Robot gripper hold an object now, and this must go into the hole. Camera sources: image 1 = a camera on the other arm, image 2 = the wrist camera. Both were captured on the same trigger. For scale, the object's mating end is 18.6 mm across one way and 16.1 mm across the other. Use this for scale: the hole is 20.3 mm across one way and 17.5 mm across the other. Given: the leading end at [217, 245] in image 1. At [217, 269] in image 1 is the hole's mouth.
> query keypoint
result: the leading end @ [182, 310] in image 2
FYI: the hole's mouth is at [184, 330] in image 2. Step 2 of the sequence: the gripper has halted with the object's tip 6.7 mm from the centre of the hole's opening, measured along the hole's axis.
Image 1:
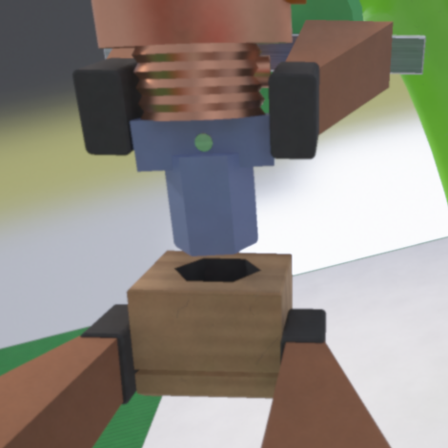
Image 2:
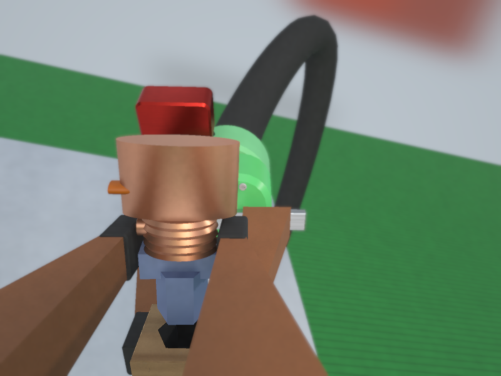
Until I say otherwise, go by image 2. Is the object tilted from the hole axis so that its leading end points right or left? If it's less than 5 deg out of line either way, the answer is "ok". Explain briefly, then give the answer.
Leading end at [182, 310]
50 mm back along its center line: [179, 187]
If it were straight, that would be at [171, 187]
The difference has a component of 7.9 px right
At about 3.14 px/mm, that's 7.9 / 3.14 = 2.5 mm
Its rear end leans asin(2.5 / 50) = 3° that way, so its leading end points left
=> ok
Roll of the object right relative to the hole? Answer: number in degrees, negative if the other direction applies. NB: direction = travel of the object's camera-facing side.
5
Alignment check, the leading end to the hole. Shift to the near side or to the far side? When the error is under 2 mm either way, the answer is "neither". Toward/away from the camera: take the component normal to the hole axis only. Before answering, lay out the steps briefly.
Image 2: leading end at [182, 310], hole at [184, 330]
Image 1: leading end at [217, 245], hole at [217, 269]
Let g be the gap along the axis, d the offset away from image 2's camera, and s the offset to the right in image 2
s ≈ 0.0 mm
In image 2 it looks 7.2 mm out along the axis: 0.73 g + 0.68 d = 7.2
In image 1 it looks 5.4 mm out along the axis: 0.95 g - 0.31 d - 0.01 s = 5.4
Solving: g = 6.8 mm, d = 3.3 mm
=> near side
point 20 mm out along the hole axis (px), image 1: [213, 182]
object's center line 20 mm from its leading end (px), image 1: [207, 153]
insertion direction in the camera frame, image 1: [-0.02, 0.94, 0.34]
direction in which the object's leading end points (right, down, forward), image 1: [0.03, 0.94, 0.35]
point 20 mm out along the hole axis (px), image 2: [180, 286]
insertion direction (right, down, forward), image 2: [0.00, 0.92, 0.40]
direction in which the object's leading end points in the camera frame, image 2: [-0.05, 0.92, 0.39]
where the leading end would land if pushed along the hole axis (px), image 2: [184, 323]
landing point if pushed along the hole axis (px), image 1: [218, 273]
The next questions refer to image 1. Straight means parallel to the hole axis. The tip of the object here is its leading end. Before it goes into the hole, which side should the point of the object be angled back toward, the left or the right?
It should be angled back toward the left.
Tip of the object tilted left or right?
Right
